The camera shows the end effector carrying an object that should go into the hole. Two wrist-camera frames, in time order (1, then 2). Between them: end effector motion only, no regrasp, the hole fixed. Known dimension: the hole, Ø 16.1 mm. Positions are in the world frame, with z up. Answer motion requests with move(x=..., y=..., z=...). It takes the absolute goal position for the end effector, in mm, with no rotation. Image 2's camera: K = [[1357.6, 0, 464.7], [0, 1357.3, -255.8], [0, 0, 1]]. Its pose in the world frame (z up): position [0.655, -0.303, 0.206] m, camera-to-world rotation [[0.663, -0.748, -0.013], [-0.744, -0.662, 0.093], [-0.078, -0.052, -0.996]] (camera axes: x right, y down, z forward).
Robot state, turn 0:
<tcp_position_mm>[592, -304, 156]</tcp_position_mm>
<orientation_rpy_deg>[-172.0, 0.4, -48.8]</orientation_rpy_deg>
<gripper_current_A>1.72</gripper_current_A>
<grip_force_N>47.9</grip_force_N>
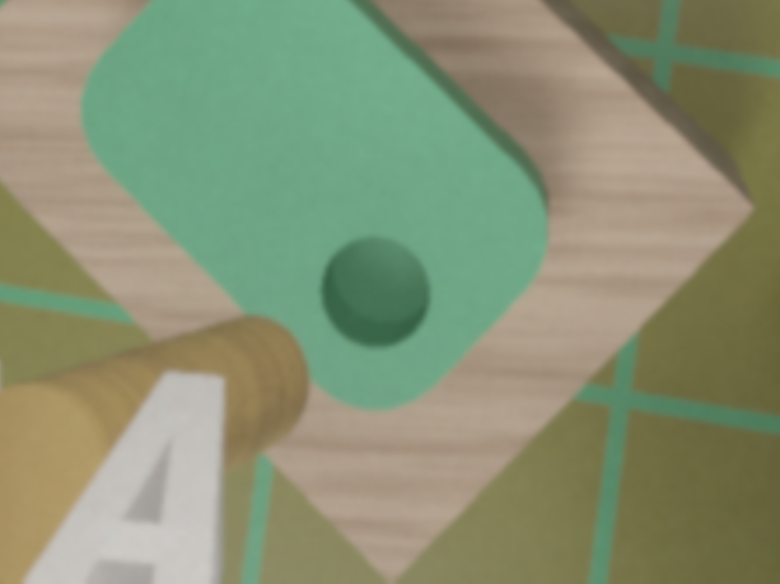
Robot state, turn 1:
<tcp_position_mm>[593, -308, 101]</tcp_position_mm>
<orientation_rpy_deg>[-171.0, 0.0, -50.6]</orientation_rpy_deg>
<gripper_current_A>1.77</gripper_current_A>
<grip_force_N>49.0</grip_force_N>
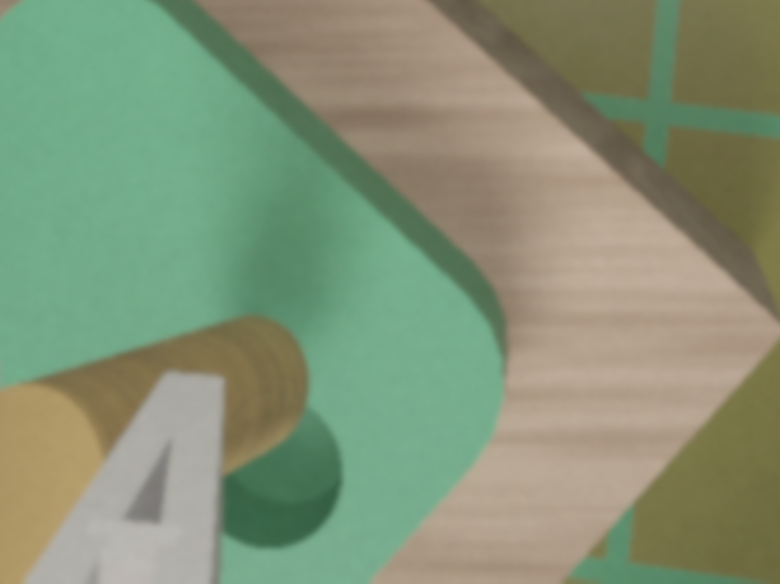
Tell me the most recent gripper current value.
1.77 A
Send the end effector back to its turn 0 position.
move(x=592, y=-304, z=156)
